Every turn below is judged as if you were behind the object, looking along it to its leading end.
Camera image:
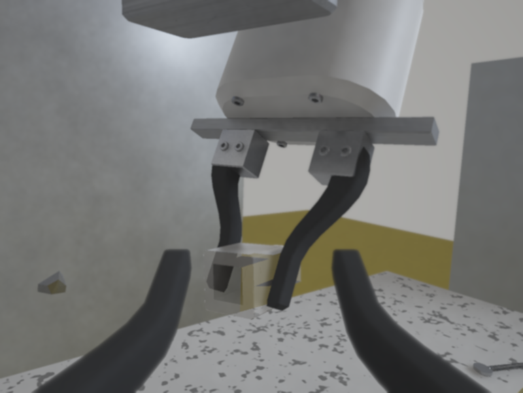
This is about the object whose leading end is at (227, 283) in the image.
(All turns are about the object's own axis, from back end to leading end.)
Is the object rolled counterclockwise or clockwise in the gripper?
clockwise
